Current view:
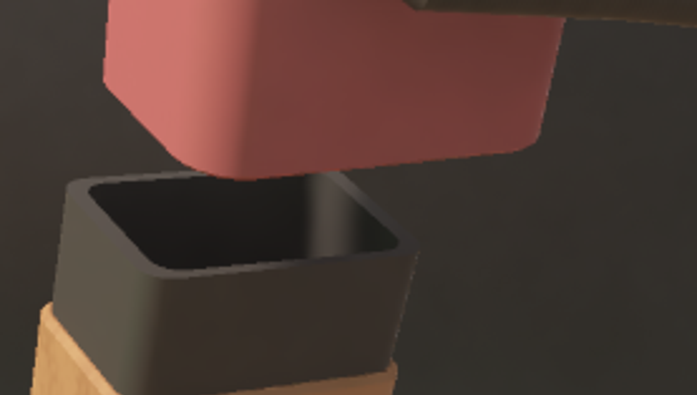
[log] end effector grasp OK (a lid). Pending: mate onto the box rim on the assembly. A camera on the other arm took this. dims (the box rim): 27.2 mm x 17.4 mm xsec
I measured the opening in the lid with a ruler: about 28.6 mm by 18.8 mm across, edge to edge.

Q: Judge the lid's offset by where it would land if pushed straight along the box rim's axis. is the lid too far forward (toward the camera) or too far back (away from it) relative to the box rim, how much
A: too far forward, 3 mm

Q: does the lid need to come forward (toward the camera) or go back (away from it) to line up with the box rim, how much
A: back, 3 mm

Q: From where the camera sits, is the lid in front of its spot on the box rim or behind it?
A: in front

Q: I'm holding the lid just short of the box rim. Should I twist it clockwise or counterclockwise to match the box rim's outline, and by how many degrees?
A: Counterclockwise, 3 degrees.

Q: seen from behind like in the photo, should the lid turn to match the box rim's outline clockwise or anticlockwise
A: anticlockwise

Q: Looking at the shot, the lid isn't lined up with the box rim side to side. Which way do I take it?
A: Left

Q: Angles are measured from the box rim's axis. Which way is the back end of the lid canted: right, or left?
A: It's canted left.

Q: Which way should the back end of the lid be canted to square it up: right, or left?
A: It should be canted right.

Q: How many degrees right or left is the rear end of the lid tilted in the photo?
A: 4° left.
